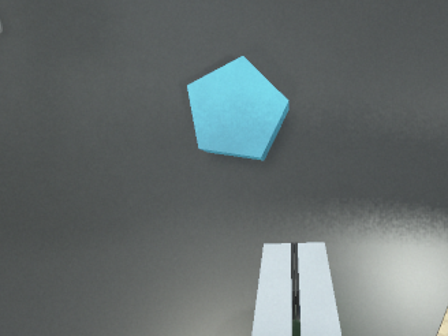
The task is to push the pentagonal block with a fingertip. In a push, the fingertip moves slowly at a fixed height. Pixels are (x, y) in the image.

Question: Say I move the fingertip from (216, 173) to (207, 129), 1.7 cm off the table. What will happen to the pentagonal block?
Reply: It slides, and turns clockwise by about 15° (seen from above).
